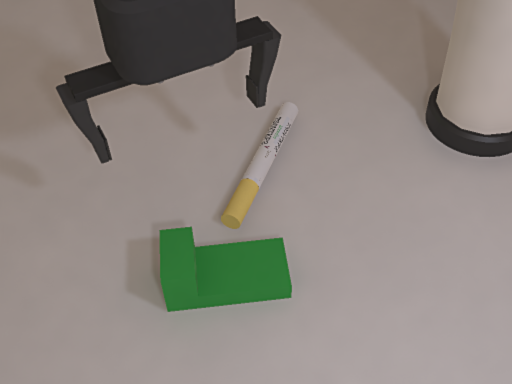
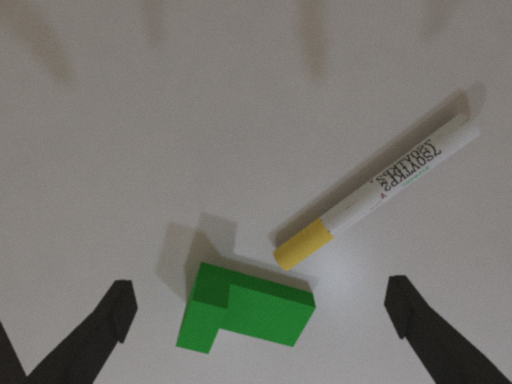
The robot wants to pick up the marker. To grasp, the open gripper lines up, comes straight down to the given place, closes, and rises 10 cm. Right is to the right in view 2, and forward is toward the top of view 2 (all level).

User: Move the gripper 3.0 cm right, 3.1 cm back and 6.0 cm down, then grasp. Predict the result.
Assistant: The fingers miss it, and close on air.
